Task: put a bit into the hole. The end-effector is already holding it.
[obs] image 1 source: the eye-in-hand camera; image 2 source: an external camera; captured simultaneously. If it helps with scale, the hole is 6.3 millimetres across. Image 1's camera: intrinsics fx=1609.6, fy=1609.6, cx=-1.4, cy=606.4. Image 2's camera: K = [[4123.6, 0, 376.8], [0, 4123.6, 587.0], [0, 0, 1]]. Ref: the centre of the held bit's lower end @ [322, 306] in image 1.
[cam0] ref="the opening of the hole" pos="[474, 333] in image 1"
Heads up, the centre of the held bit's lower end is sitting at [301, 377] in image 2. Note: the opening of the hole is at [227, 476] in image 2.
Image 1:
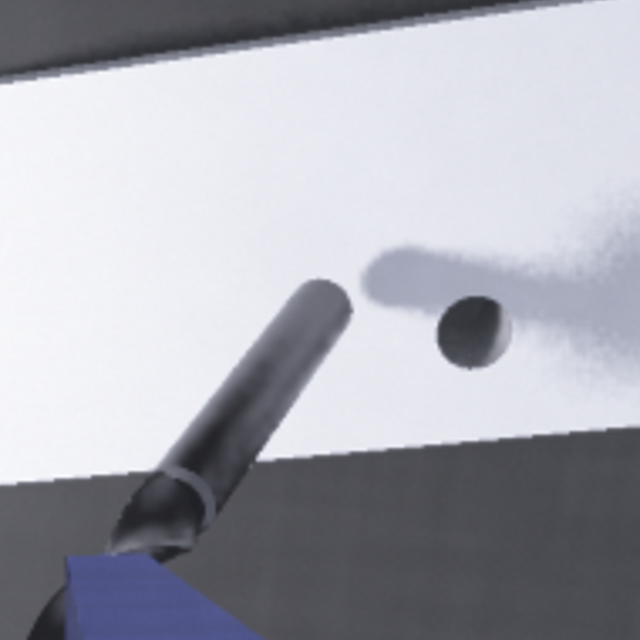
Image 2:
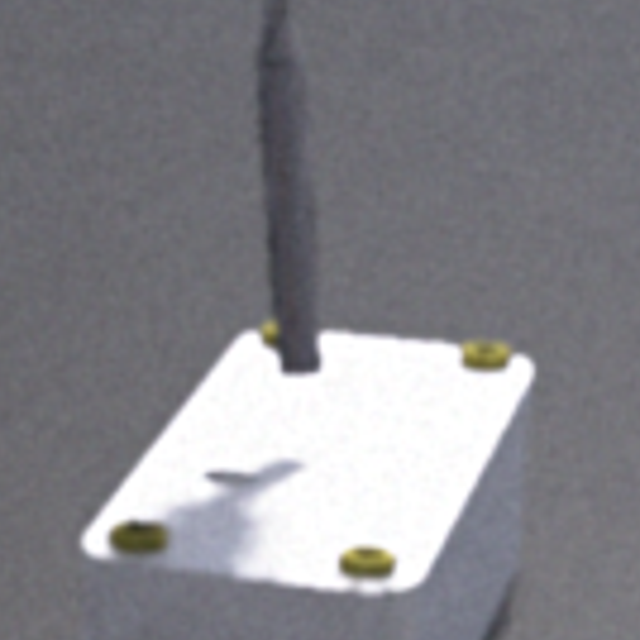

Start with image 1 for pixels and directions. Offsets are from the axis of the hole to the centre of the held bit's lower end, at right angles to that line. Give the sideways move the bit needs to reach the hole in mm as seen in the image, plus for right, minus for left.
+13.1 mm
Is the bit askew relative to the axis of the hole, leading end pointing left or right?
Right
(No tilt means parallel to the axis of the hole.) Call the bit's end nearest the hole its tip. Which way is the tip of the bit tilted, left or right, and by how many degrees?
Right, 16 degrees
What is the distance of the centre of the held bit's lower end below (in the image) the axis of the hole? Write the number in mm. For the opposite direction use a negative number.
-3.3
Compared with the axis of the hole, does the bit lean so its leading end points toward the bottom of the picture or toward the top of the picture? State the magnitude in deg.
13° up
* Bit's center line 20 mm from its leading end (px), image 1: [244, 412]
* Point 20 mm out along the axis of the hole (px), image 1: [504, 387]
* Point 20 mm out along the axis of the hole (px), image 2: [234, 296]
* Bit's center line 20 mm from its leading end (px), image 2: [289, 194]
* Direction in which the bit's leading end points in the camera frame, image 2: [0.07, 1.00, 0.01]
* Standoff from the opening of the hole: 7.8 mm
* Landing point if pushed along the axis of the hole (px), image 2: [298, 446]
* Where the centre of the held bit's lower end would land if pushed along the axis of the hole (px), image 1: [320, 290]
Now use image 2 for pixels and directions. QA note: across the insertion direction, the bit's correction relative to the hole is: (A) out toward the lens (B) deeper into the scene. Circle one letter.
A
